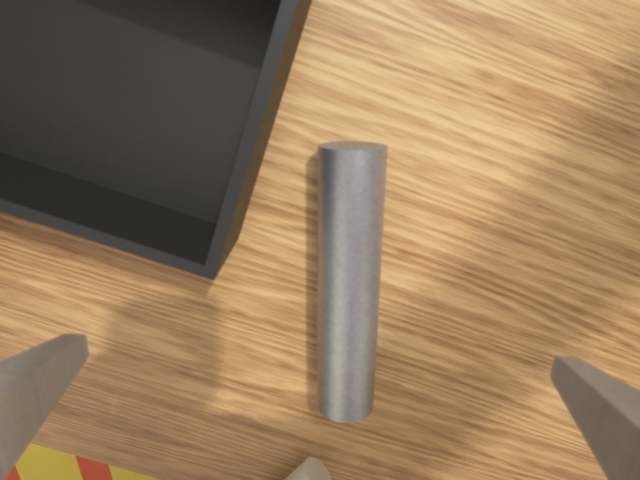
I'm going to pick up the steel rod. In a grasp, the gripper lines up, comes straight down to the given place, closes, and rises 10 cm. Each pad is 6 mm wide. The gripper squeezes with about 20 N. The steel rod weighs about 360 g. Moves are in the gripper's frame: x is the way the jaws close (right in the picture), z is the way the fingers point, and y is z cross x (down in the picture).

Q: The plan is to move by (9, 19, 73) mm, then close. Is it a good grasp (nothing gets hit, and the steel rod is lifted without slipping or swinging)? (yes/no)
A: yes

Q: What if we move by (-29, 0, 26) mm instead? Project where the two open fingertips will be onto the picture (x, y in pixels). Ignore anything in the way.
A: (30, 286) and (402, 303)

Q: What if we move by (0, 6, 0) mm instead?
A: (91, 367) and (546, 388)

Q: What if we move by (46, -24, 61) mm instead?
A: (311, 183) and (622, 196)
